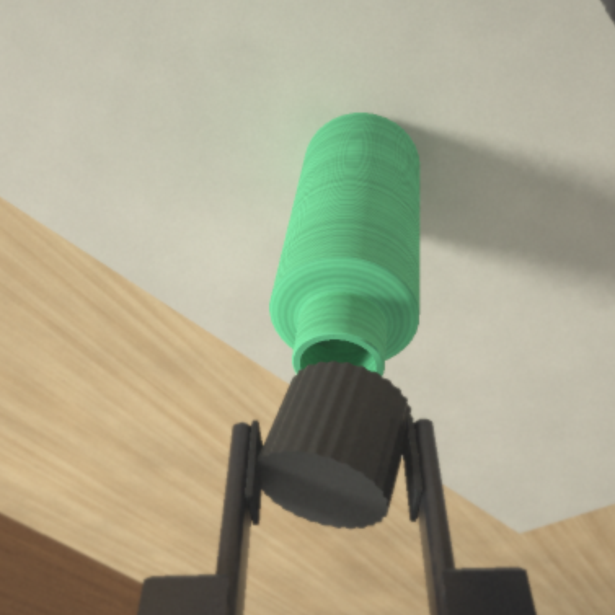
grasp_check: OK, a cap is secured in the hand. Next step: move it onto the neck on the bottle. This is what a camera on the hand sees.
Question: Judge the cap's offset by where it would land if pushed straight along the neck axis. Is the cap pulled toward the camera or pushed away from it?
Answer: pulled

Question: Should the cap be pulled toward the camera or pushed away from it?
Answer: pushed
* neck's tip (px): (338, 366)
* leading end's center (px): (349, 405)
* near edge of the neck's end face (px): (340, 334)
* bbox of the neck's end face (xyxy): [293, 334, 382, 394]
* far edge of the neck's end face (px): (335, 394)
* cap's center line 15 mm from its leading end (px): (331, 458)
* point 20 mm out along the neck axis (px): (330, 432)
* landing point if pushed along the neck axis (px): (354, 362)
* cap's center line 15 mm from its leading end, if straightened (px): (344, 460)
